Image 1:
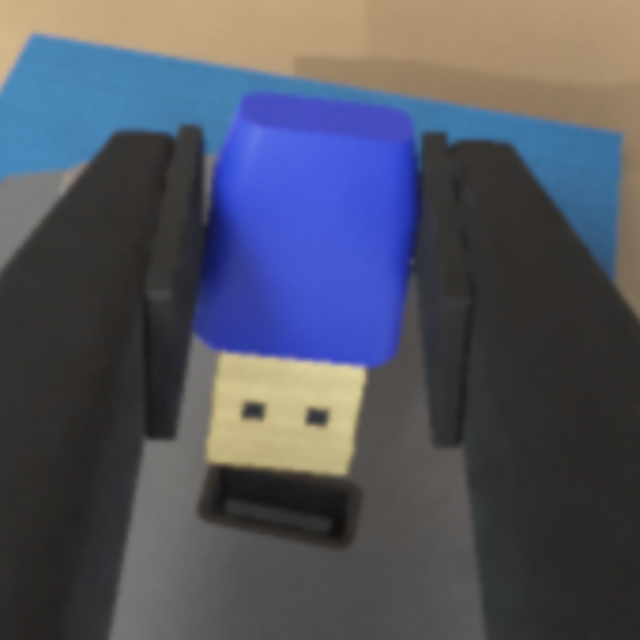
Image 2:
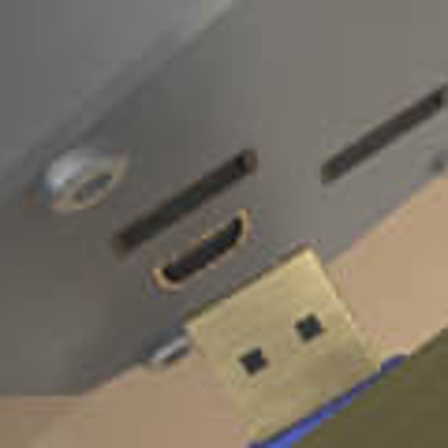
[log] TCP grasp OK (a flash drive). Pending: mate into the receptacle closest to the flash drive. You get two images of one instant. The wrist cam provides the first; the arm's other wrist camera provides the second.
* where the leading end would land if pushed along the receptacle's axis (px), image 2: (187, 197)
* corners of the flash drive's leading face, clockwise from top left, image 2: (185, 316), (308, 241), (307, 246), (181, 323)

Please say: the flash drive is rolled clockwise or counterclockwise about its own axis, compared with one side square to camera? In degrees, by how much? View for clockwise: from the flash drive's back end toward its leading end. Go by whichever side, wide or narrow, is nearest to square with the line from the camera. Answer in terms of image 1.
5 degrees counterclockwise
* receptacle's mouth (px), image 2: (185, 202)
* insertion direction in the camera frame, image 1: [-0.06, 0.76, 0.64]

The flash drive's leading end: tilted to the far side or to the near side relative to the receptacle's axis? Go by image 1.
near side

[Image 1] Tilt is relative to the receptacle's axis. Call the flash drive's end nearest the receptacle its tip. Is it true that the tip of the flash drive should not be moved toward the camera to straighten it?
Yes

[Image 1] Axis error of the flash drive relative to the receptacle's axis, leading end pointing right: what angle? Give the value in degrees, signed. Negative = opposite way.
-5

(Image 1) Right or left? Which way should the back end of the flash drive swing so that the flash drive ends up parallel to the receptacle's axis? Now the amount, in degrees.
5 degrees left
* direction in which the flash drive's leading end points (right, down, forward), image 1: [-0.14, 0.93, 0.35]
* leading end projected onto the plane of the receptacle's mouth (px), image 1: (274, 510)
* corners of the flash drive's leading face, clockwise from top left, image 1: (208, 430), (346, 443), (348, 477), (205, 463)
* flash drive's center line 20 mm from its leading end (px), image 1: (307, 248)

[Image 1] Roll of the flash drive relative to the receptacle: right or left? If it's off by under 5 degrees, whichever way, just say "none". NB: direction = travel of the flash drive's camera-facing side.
right

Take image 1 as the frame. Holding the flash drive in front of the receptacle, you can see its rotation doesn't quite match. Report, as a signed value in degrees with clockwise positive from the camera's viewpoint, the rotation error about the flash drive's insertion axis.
-10 degrees
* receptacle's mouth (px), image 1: (280, 502)
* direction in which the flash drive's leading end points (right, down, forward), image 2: [-0.52, -0.84, -0.17]

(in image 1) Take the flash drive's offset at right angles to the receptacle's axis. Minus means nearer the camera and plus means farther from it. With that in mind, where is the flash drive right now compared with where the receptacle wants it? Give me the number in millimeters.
-1 mm
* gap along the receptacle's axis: 9 mm
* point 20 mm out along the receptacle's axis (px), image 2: (319, 396)
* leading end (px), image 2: (245, 281)
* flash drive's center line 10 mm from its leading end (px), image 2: (309, 384)
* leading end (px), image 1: (277, 453)
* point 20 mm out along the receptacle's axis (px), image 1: (287, 365)

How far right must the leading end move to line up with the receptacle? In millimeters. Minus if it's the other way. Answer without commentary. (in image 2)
0

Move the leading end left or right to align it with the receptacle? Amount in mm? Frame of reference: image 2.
0 mm
